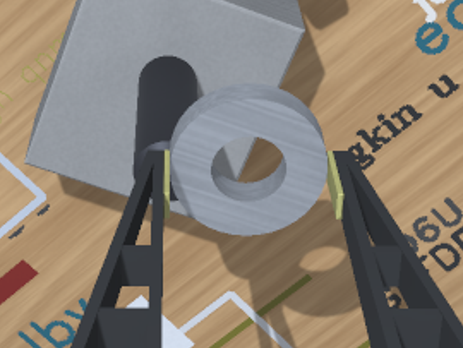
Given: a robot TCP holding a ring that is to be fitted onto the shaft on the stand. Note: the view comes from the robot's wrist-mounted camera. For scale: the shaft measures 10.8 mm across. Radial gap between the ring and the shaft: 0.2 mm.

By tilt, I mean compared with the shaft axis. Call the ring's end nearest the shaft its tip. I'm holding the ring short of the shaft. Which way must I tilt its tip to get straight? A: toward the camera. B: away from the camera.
B
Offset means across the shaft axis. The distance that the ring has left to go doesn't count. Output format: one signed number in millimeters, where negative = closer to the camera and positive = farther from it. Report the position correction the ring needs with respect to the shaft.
5.1
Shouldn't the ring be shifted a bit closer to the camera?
No
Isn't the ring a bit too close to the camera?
Yes
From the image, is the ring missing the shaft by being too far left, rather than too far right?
No
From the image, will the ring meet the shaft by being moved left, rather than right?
Yes
